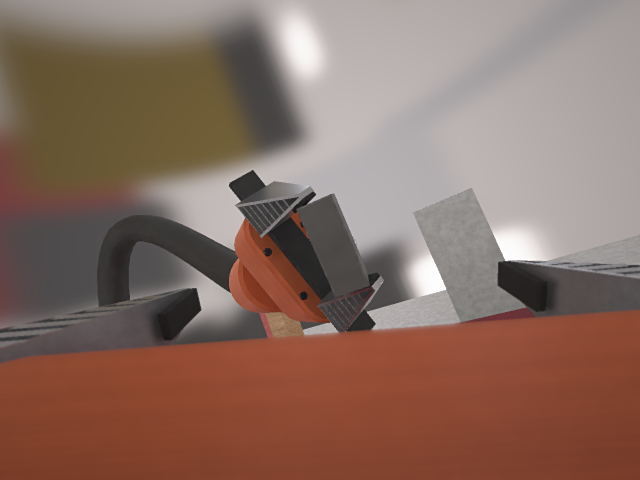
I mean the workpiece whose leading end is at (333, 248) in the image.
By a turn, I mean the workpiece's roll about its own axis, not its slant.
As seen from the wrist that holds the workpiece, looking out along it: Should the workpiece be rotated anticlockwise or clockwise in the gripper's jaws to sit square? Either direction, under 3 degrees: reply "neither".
clockwise

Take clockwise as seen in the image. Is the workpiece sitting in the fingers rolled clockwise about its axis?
yes

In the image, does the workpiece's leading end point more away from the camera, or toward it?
toward

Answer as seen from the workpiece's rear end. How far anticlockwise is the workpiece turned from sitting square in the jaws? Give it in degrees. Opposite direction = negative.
15
